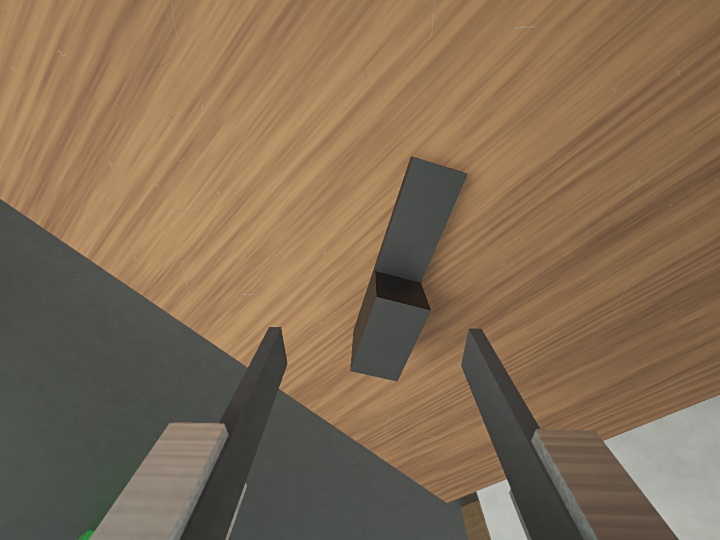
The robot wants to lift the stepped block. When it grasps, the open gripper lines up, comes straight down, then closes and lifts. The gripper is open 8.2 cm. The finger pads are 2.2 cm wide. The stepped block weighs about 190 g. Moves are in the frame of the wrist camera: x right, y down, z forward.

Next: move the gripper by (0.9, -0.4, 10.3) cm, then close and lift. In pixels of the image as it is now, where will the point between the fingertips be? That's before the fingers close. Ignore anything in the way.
(377, 306)

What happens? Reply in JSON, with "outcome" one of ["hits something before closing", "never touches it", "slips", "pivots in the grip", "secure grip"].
{"outcome": "secure grip"}
